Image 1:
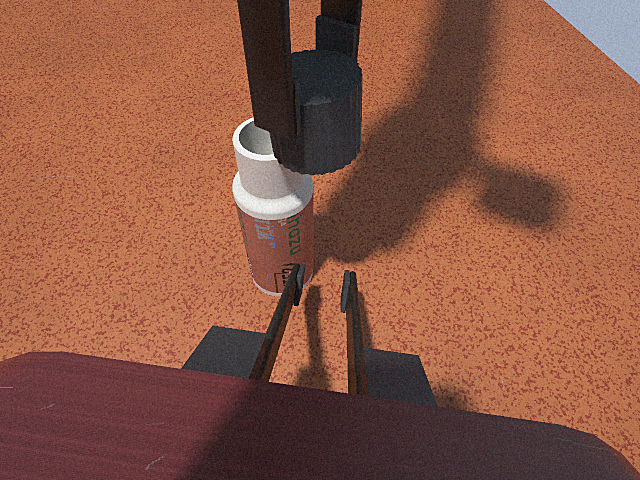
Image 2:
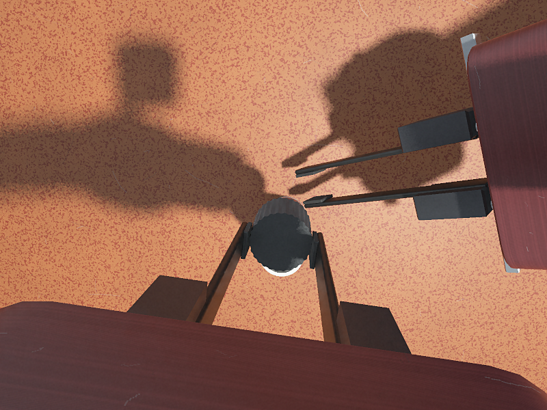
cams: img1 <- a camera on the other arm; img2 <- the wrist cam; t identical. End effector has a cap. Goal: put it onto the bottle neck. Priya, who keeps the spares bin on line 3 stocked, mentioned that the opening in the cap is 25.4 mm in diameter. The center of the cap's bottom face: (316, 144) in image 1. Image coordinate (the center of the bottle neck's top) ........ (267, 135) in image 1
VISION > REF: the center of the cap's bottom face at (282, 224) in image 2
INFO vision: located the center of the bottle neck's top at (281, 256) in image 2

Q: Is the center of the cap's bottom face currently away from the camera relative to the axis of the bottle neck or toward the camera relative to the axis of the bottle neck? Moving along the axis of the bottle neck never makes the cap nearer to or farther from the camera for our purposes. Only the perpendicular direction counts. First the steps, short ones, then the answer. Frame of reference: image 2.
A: Image 2: leading end at (282, 224), bottle neck at (281, 256)
Image 1: leading end at (316, 144), bottle neck at (267, 135)
Let g be the gap along the axis, d the offset away from image 2's camera, and s the offset to the right in image 2
s ≈ -1.6 mm
In image 2 it looks -17.0 mm out along the axis: 0.36 g + 0.93 d + 0.01 s = -17.0
In image 1 it looks -4.4 mm out along the axis: 0.78 g + 0.39 d - 0.49 s = -4.4
Solving: g = 3.1 mm, d = -19.5 mm
Final answer: toward

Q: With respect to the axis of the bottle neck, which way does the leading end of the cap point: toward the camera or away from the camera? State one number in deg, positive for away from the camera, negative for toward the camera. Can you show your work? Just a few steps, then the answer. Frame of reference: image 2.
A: If it were straight, the cap would be seen about 16° from end-on
It's seen about 20° from end-on
Its back end leans 20 - 16 = 4° away from the camera, so its leading end points toward the camera
Final answer: -4

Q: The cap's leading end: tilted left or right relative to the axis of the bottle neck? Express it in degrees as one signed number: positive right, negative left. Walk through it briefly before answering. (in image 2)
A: Leading end at (282, 224)
20 mm back along its center line: (281, 238)
If it were straight, that would be at (280, 235)
The difference has a component of 0.6 px right
At about 2.05 px/mm, that's 0.6 / 2.05 = 0.3 mm
Its back end leans asin(0.3 / 20) = 1° that way, so its leading end points left
Final answer: -1

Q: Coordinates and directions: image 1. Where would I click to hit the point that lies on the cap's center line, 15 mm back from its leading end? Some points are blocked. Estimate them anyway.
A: (313, 106)

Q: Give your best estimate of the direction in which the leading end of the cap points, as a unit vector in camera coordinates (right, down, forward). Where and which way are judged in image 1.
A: [0.06, 0.62, 0.79]

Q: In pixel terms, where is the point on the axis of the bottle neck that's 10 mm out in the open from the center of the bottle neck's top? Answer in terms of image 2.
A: (280, 262)

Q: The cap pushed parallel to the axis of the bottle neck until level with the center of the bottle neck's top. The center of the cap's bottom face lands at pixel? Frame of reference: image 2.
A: (282, 222)

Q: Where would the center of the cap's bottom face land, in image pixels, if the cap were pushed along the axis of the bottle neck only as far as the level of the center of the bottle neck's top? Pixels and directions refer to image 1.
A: (316, 151)
